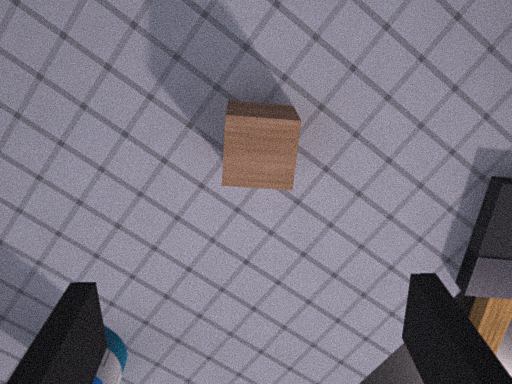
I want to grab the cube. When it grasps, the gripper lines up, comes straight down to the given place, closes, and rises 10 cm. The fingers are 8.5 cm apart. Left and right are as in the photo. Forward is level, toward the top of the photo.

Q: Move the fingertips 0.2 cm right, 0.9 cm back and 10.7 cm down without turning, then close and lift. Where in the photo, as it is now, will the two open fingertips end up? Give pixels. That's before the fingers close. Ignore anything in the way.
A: (171, 194) and (335, 190)

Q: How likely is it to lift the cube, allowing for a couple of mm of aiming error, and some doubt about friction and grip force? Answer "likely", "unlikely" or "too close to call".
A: too close to call

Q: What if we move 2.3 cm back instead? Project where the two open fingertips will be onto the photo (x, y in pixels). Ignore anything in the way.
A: (112, 375) and (392, 366)
